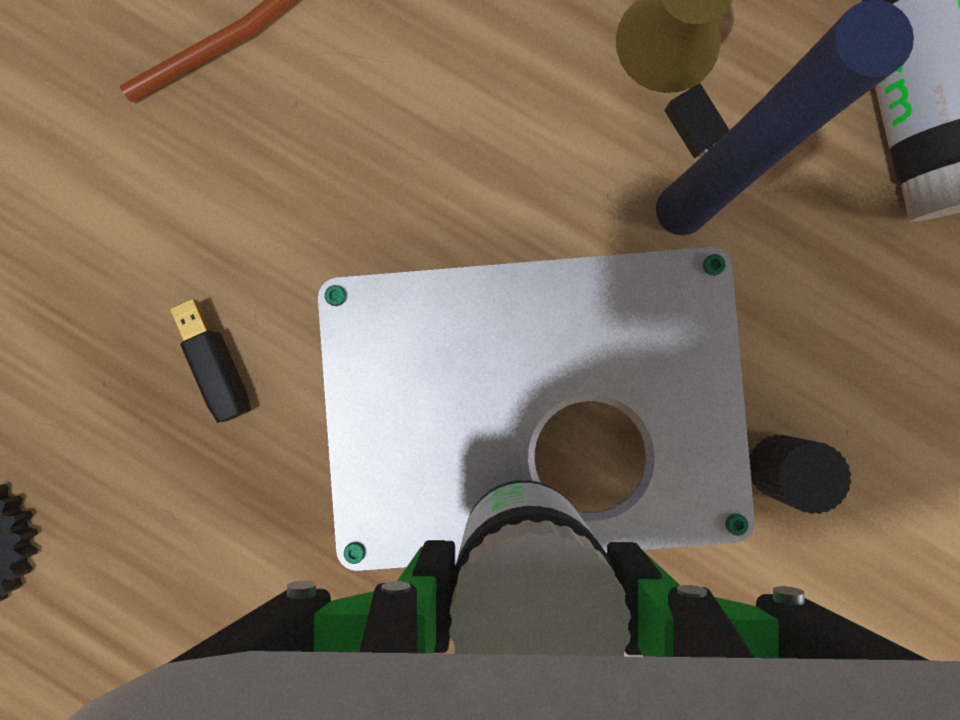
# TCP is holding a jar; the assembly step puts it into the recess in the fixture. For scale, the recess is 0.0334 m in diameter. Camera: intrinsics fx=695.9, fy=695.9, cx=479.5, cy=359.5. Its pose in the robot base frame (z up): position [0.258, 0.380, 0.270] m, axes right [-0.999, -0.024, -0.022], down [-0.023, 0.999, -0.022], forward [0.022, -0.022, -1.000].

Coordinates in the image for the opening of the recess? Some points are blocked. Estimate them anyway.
(591, 457)

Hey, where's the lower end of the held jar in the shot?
(523, 538)

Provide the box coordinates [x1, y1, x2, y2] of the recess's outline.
[534, 401, 647, 514]

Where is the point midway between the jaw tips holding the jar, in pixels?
(530, 577)

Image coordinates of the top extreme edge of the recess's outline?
(591, 401)

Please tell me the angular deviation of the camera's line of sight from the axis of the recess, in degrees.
10

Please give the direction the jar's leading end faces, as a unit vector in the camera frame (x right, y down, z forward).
[0.02, 0.06, 1.00]

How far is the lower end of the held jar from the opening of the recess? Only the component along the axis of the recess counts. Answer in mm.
Hard to tell from nearly end-on: roughly 4 to 26 mm. A look from the side would help.

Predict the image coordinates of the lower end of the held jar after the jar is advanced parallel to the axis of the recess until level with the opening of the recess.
(521, 524)

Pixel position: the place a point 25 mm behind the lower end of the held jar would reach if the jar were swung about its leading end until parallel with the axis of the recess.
(527, 563)

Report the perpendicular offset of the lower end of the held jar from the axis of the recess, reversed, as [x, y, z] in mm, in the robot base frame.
[-20.3, -20.3, 0.0]

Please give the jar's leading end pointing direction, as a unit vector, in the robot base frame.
[0.00, 0.04, -1.00]

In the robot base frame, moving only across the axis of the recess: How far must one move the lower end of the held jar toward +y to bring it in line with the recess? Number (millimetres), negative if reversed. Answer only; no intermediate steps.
-20

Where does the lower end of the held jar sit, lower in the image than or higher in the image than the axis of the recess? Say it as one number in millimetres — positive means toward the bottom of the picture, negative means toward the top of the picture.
20

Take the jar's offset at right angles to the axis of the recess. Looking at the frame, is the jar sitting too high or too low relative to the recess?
Too low

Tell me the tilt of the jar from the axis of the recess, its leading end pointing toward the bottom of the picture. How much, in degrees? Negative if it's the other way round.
2

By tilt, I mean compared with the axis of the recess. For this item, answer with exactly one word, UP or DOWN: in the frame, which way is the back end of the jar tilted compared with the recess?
UP

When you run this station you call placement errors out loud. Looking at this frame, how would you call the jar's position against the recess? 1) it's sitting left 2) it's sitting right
1

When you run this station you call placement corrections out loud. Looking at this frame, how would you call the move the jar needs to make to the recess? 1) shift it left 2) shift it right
2
